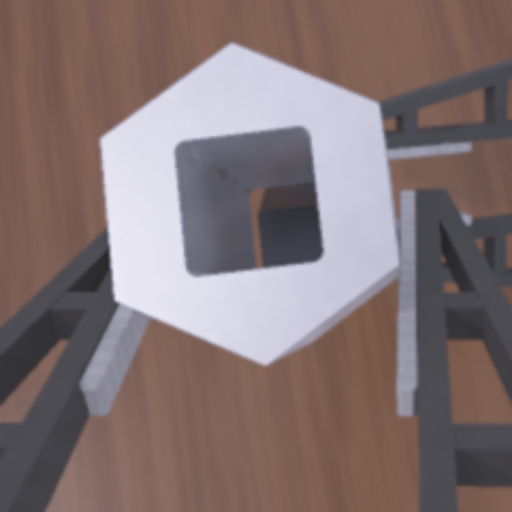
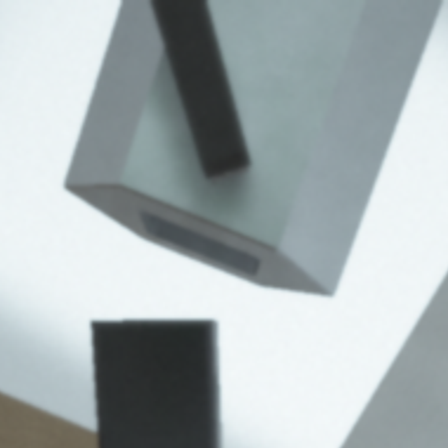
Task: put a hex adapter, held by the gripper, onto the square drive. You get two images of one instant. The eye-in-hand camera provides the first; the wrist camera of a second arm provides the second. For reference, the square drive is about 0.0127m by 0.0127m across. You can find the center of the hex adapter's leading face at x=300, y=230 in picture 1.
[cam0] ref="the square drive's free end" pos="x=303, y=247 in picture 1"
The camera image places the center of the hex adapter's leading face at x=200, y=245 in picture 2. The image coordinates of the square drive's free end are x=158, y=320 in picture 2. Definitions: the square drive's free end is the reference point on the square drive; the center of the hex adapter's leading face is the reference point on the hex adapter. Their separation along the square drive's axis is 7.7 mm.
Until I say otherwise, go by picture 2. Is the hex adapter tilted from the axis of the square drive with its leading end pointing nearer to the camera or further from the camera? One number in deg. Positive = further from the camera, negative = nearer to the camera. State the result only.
-3

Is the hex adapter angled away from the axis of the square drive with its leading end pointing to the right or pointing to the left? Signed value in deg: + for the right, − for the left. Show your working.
Leading end at x=200, y=245
20 mm back along its center line: x=265, y=57
If it were straight, that would be at x=193, y=36
The difference has a component of 71.9 px to the right
At about 9.76 px/mm, that's 71.9 / 9.76 = 7.4 mm
Its rear end leans asin(7.4 / 20) = 22° that way, so its leading end points to the left
=> -22

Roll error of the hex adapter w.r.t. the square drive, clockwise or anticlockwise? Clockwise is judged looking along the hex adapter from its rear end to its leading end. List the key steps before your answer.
Across its leading end, its midline runs from x=69, y=192 to x=326, y=295
Matched to the square drive, that would run from x=71, y=193 to x=326, y=295
So it's rolled about 3° anticlockwise
=> Anticlockwise
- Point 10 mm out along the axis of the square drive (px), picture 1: x=302, y=269
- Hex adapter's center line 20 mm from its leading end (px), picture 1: x=276, y=216
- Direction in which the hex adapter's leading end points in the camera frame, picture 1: [0.01, 0.10, 0.99]
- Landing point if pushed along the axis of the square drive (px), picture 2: x=203, y=319
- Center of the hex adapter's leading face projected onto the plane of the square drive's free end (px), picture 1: x=301, y=215

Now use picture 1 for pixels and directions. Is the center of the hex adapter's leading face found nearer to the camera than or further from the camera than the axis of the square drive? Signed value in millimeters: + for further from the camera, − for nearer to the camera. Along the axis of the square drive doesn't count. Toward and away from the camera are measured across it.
-4.9

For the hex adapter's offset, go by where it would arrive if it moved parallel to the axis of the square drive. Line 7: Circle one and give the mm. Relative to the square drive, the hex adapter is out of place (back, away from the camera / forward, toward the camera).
Forward, toward the camera, 4.9 mm
